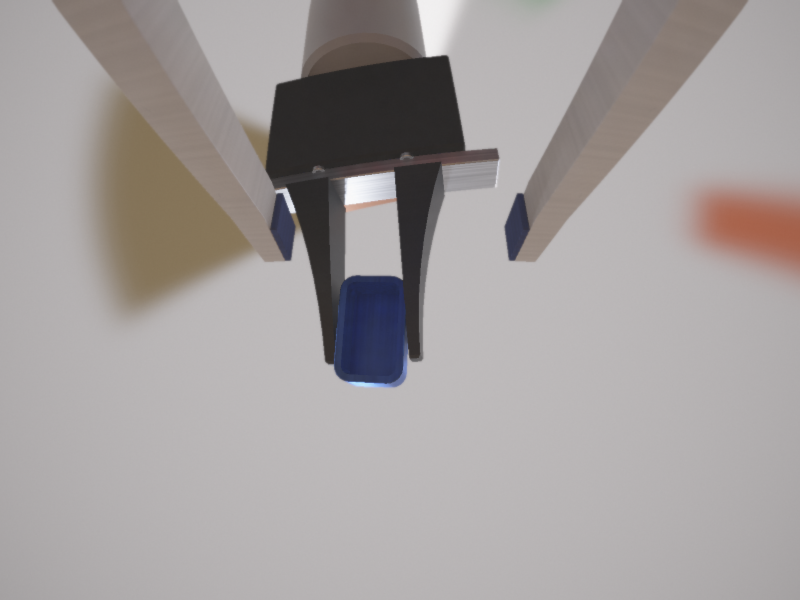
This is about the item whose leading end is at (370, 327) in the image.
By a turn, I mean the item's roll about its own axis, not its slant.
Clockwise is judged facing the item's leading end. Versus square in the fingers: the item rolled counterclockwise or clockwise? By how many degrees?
clockwise, 6 deg
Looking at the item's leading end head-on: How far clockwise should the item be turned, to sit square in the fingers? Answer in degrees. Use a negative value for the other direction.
-6
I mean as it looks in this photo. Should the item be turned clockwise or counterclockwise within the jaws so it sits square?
counterclockwise
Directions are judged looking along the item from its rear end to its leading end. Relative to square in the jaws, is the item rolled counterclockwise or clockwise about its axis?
counterclockwise
